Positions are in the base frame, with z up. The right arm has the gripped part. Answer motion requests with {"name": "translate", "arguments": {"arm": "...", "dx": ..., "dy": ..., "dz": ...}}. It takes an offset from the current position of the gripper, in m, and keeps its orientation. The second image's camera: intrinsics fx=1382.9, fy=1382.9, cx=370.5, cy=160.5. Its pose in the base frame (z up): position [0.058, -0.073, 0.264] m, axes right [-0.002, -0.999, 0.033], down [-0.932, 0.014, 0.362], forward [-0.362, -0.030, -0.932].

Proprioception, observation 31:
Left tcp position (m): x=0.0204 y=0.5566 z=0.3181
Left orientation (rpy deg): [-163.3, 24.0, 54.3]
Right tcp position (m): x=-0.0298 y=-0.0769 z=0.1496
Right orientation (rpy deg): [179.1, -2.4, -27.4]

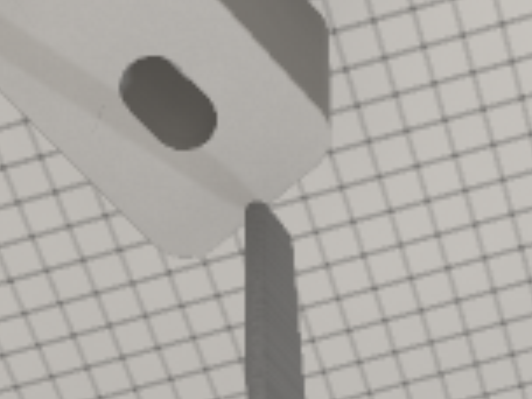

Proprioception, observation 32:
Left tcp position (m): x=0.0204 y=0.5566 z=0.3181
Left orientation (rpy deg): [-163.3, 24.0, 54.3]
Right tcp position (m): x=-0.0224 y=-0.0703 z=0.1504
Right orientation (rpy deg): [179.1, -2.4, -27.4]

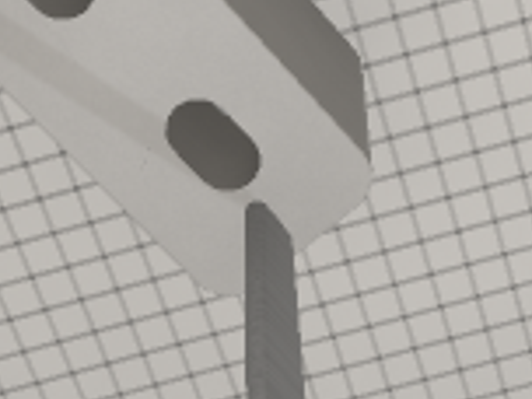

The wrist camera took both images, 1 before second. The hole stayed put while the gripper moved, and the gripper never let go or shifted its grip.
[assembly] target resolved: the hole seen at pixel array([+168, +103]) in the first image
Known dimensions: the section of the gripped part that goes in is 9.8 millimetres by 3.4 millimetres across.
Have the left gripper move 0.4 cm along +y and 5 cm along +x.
{"name": "translate", "arguments": {"arm": "left", "dx": 0.0500, "dy": 0.0040, "dz": 0.0000}}

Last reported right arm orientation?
[179.1, -2.4, -27.4]

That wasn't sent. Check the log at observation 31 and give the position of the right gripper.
x=-0.0298 y=-0.0769 z=0.1496
